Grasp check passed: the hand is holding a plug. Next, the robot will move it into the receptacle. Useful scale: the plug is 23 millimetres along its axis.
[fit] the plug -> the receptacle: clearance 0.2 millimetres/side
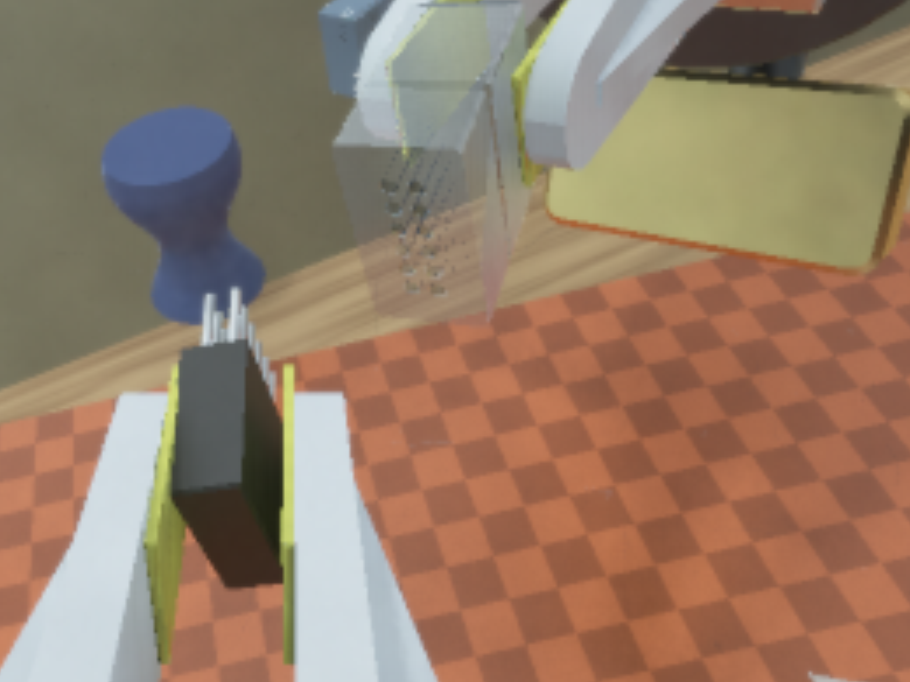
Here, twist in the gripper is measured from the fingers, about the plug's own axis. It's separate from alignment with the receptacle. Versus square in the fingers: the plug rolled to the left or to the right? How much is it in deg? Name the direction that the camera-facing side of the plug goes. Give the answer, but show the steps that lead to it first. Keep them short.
Across its tip, its midline runs from (224, 340) to (259, 334)
Square in the fingers, that would run from (223, 337) to (259, 337)
So it's rolled about 14° to the left
So: 14° left

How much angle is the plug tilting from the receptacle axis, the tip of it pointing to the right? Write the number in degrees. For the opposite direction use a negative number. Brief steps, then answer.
Tip at (241, 337)
20 mm back along its center line: (234, 515)
If it were straight, that would be at (151, 509)
The difference has a component of 77.8 px to the right
At about 11.71 px/mm, that's 77.8 / 11.71 = 6.6 mm
Its tail end leans asin(6.6 / 20) = 19° that way, so its tip points to the left
So: -19

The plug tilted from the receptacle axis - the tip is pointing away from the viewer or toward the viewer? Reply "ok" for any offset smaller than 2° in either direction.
away

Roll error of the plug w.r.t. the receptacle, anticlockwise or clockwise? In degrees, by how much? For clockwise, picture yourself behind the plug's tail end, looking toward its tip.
1° clockwise

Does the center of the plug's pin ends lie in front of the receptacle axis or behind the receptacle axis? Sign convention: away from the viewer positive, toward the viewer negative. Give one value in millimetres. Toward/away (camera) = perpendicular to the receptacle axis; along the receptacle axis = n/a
14.0

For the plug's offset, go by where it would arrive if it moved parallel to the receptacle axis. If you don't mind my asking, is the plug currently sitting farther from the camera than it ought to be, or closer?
farther
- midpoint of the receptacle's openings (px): (414, 241)
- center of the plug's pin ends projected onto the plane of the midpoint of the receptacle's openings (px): (273, 277)
